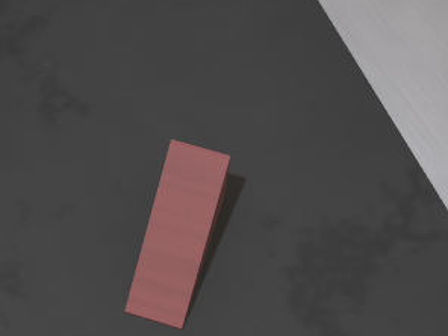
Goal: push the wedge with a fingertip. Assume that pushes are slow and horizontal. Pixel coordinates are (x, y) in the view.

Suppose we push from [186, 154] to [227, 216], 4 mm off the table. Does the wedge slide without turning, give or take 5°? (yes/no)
no
